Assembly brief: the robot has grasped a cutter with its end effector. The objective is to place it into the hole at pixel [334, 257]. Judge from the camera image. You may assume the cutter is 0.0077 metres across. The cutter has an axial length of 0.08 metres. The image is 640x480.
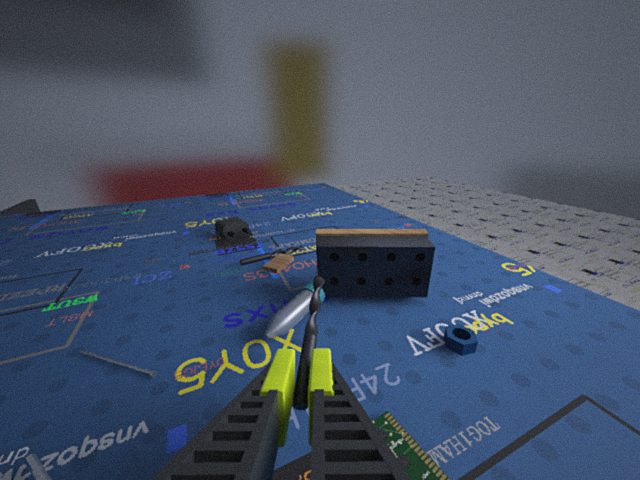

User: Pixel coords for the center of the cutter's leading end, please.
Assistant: [319, 278]
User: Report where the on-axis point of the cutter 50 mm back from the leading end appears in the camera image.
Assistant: [308, 346]
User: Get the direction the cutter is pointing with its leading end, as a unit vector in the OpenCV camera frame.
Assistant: [0.11, -0.62, 0.77]
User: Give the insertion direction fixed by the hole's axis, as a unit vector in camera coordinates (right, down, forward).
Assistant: [0.04, -0.39, 0.92]
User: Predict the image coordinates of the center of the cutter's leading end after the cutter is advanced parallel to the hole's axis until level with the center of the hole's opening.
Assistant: [321, 251]
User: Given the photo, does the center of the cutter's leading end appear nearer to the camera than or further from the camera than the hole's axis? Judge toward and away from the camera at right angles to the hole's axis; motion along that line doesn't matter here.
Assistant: Nearer
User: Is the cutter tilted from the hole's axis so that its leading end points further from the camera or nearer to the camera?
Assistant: Nearer
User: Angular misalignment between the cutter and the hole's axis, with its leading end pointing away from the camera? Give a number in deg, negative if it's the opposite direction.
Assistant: -16.0
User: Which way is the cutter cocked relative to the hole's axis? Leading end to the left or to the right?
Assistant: Right
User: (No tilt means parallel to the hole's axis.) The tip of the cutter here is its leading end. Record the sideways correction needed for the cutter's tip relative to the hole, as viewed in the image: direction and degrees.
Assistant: Left, 3.7°
